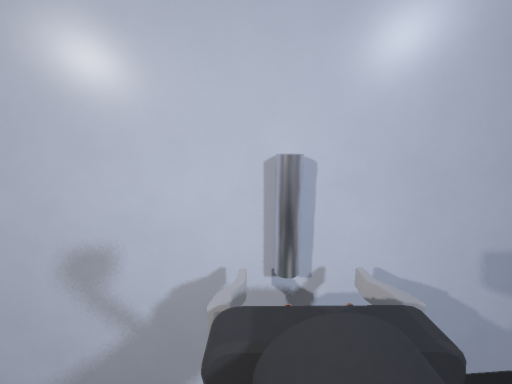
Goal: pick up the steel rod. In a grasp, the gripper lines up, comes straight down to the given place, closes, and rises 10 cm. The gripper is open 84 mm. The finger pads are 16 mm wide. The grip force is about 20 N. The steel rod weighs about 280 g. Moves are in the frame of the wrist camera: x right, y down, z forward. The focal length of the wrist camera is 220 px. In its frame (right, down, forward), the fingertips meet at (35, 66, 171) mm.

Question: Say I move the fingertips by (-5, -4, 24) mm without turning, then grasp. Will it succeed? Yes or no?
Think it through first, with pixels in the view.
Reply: Open fingertips: (242, 262) and (337, 261)
Their height above the table: 5 mm
Way in: clear.
The fingers overlap it by 16 mm from their tips.
Width at the pads: 21 mm
Once gripped, the pads press on it head-on.
Weight: about 280 g
Center of mass: (288, 216), 45 mm horizontally from the middle of where it's gripped
The pads can hold that.
Answer: Yes
